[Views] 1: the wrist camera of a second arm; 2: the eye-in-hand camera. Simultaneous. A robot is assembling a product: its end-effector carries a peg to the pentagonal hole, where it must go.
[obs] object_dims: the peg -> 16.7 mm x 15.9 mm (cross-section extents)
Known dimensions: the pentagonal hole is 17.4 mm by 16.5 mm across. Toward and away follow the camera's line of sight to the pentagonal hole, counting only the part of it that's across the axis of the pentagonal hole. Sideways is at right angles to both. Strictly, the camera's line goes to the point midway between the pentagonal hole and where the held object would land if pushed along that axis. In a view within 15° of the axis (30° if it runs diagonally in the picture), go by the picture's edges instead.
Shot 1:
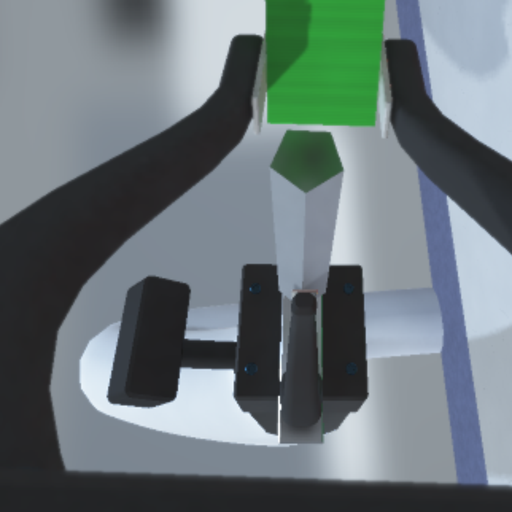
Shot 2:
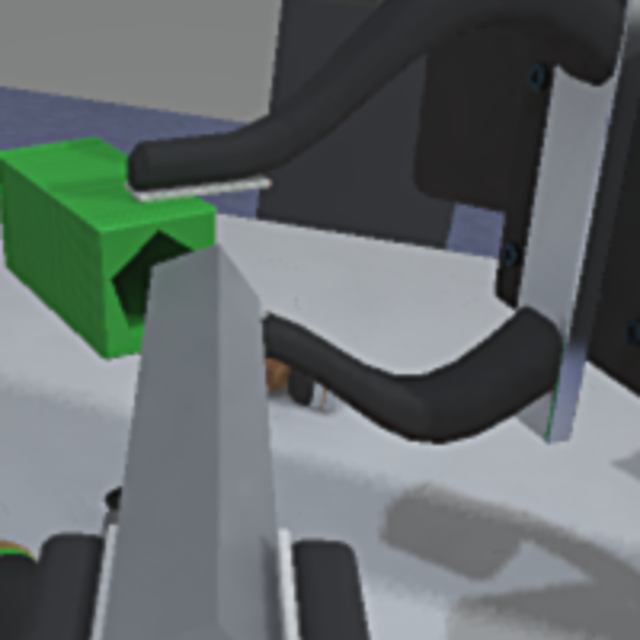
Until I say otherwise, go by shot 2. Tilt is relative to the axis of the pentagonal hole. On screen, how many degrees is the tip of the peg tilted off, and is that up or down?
17°, up
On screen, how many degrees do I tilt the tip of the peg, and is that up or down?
17°, down
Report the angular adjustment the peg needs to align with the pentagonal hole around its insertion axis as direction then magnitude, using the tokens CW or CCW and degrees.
CCW 18
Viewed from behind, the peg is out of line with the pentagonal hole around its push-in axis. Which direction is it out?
Clockwise
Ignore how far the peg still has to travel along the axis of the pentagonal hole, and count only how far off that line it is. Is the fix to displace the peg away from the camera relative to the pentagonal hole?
Yes
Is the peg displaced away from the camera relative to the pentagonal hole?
No
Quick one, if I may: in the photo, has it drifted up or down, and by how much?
Up, 2.1 mm
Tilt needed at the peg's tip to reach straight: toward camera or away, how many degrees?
Toward, 22°
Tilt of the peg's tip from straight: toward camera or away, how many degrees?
Away, 22°
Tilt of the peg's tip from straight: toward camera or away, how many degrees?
Away, 22°
